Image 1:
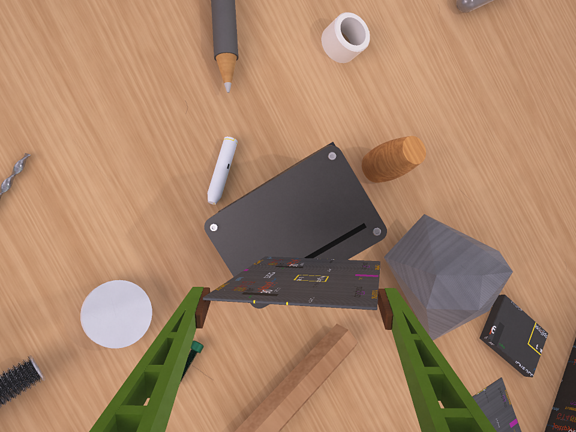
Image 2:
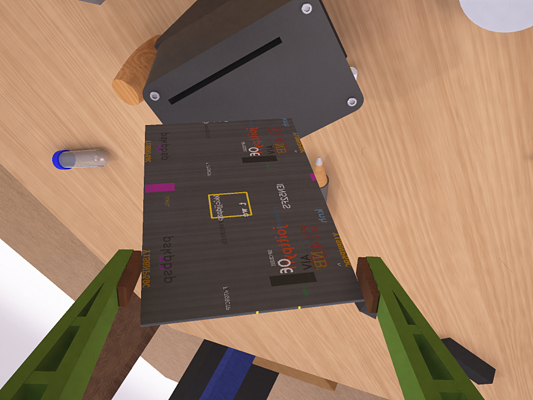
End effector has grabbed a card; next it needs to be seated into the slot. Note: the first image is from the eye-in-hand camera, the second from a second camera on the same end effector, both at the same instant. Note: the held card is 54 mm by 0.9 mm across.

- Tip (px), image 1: [321, 259]
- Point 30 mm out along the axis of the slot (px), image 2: [221, 102]
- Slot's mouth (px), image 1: [320, 251]
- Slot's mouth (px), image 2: [223, 72]
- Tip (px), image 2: [220, 122]
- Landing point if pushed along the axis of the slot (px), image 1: [321, 243]
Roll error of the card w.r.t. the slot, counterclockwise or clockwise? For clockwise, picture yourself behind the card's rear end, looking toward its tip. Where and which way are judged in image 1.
Clockwise
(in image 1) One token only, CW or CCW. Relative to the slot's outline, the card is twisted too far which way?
CW
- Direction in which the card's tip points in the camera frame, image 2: [-0.17, -0.65, 0.74]
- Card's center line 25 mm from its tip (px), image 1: [314, 269]
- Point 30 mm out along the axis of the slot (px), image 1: [320, 264]
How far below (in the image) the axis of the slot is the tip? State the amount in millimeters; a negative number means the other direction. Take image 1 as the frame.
-4
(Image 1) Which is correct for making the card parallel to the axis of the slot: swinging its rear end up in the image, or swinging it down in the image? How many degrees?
4° down
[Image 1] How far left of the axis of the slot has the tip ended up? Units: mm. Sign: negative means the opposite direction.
-1
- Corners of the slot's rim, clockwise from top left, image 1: [274, 274], [364, 222], [366, 227], [277, 278]
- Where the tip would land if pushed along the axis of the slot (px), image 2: [222, 80]
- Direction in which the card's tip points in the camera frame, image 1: [0.19, -0.07, 0.98]
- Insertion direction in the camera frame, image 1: [0.06, -0.14, 0.99]
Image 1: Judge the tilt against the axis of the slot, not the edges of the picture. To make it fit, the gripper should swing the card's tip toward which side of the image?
Left
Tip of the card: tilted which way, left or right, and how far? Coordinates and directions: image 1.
7° to the right
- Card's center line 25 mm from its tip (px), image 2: [227, 161]
